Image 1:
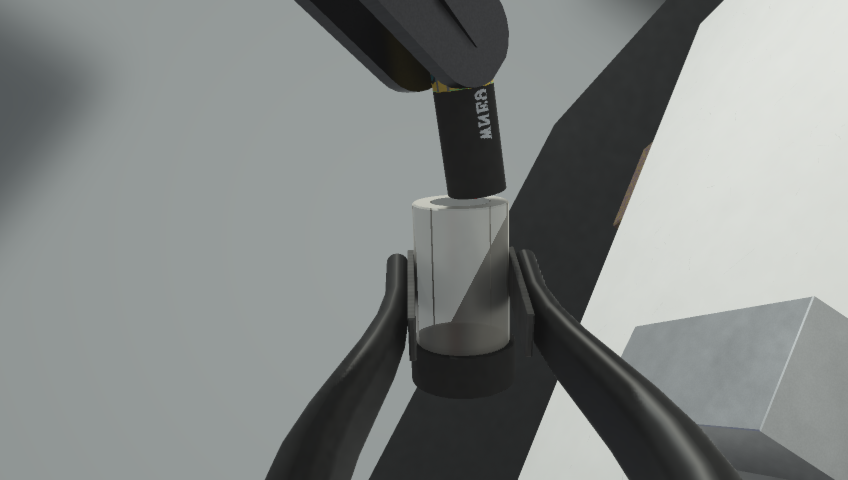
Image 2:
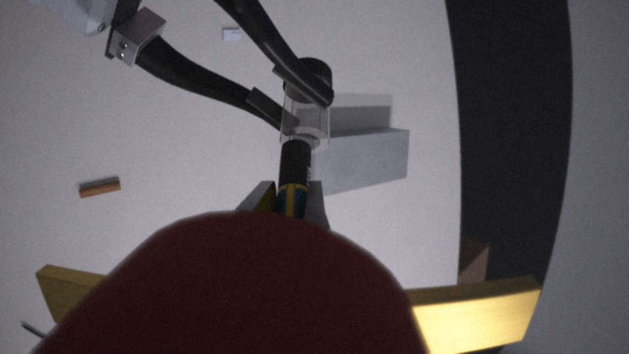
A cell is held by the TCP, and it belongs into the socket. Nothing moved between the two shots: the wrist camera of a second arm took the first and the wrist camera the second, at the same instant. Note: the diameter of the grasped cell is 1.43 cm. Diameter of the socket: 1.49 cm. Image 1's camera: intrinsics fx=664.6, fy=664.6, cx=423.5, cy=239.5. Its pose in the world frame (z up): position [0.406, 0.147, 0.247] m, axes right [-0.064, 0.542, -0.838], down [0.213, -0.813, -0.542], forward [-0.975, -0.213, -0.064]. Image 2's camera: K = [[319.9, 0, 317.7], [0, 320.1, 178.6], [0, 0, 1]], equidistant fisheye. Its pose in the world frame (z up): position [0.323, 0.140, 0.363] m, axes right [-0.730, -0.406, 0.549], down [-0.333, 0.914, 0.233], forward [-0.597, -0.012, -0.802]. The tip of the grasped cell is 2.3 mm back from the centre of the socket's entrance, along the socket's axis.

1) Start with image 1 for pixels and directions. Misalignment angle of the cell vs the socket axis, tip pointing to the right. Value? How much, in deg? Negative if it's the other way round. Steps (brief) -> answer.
Tip at [477, 192]
20 mm back along its center line: [466, 110]
If it were straight, that would be at [476, 108]
The difference has a component of 10.0 px to the left
At about 4.24 px/mm, that's 10.0 / 4.24 = 2.4 mm
Its tail end leans asin(2.4 / 20) = 7° that way, so its tip points to the right
Answer: +7
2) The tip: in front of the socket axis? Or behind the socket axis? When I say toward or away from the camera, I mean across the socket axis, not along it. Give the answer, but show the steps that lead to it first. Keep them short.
Image 1: tip at [477, 192], socket at [460, 201]
Image 2: tip at [296, 148], socket at [304, 142]
Let g be the gap along the axis, d the offset away from image 1's camera, and s the offset to the right in image 1
s ≈ 4.2 mm
In image 1 it looks 2.0 mm out along the axis: 0.99 g + 0.16 d = 2.0
In image 2 it looks -3.7 mm across the axis (right is positive): 0.78 d - 0.63 s = -3.7
Solving: g = 2.2 mm, d = -1.4 mm
Answer: in front
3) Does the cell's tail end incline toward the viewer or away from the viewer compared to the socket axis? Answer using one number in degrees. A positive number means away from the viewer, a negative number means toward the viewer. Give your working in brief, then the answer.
If it were straight, the cell would be seen about 82° from end-on
It's seen about 77° from end-on
Its tail end leans 82 - 77 = 5° toward the viewer, so its tip points away from the viewer
Answer: -5
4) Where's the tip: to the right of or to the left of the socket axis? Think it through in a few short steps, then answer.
Tip at [477, 192], socket at [460, 201]
Gap along the axis ≈ 2.3 mm
Pushed straight in, it lands at [477, 201]
Its miss has a component of 17.1 px to the right
Scale that way ≈ 4.08 px/mm
Offset = 17.1 / 4.08 = 4.2 mm
Answer: right
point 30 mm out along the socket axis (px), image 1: [457, 76]
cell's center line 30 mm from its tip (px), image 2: [293, 202]
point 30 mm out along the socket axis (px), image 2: [301, 200]
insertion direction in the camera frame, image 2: [0.02, -0.88, 0.47]
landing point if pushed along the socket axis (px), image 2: [296, 144]
